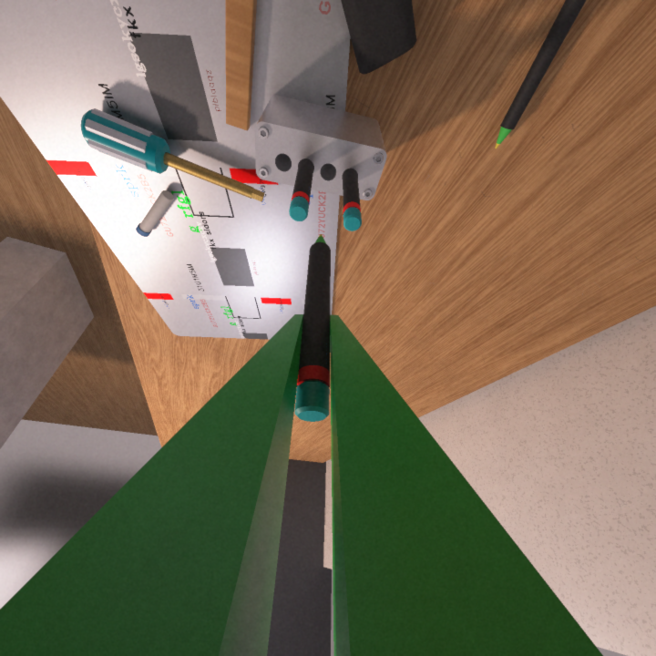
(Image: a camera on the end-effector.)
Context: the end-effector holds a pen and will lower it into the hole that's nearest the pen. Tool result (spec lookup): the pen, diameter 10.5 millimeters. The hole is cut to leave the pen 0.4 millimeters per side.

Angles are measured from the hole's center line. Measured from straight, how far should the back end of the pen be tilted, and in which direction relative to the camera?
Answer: 2°, away from the camera

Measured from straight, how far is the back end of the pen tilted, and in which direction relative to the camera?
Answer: 2°, toward the camera

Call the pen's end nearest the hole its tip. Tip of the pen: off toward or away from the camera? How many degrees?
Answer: Away, 2°

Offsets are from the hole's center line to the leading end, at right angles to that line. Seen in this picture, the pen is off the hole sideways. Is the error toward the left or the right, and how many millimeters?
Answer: Toward the left, 2 mm

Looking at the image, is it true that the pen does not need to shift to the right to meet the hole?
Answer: No
